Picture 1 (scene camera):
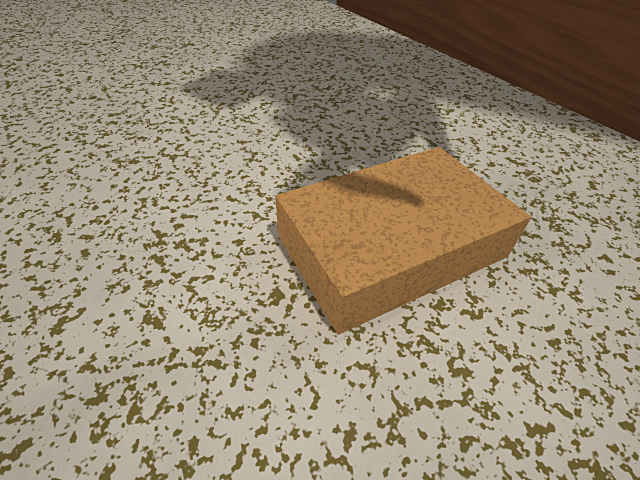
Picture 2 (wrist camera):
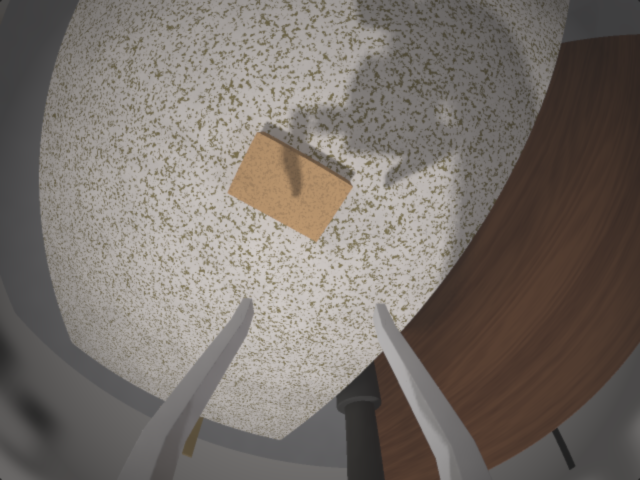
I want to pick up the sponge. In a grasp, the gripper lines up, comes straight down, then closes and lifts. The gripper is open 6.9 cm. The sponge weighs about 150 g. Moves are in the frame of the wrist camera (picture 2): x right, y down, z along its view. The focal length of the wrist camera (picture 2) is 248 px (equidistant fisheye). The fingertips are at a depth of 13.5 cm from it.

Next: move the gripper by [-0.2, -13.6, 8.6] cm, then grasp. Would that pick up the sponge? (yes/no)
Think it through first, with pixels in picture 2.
Open fingertips: [278, 137] and [350, 139]
Their height above the table: 1.2 cm
Way in: a finger hits the sponge at [269, 143].
Answer: no
